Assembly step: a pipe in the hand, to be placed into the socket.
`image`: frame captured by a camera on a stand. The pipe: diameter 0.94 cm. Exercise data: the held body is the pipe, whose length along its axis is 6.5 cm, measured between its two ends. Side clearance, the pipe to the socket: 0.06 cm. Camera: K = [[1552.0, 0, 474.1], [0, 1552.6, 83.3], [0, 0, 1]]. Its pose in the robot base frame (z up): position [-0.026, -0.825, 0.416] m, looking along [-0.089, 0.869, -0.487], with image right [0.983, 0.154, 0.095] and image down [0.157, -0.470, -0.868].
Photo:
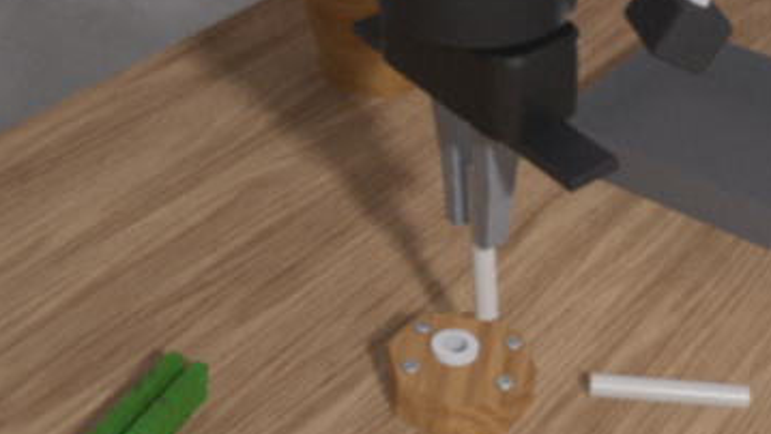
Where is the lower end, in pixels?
(486,314)
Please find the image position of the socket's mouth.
(455,344)
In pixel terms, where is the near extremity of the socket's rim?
(453,352)
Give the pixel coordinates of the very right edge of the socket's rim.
(468,345)
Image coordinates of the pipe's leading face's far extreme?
(487,309)
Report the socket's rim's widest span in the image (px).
26 px
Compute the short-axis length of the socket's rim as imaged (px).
17 px
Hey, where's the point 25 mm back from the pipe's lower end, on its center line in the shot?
(483,259)
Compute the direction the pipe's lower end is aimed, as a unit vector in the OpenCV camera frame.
[0.05, 0.94, 0.34]
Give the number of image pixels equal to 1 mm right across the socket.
2.5
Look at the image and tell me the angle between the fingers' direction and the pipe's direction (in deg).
14°
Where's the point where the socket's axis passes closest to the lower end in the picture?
(456,327)
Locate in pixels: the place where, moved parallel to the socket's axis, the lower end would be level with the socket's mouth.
(484,331)
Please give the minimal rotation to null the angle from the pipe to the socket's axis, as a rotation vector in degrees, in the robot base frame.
[8, 10, 0]
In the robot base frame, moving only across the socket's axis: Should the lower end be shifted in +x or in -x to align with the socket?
-x
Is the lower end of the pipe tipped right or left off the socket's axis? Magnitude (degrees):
Right, 9°
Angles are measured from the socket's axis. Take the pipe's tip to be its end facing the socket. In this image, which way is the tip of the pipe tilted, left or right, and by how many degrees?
Right, 9 degrees
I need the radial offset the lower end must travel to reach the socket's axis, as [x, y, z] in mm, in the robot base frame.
[-10.1, -11.5, 0.0]
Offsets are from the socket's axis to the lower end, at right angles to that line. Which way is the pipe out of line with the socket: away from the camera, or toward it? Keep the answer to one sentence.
It is out of line away from the camera.
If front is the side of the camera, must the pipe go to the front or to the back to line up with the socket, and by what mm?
To the front, 11 mm.
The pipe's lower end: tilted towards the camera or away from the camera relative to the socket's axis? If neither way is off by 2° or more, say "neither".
Towards
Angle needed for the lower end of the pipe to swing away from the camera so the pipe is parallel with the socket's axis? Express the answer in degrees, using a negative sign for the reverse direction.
9
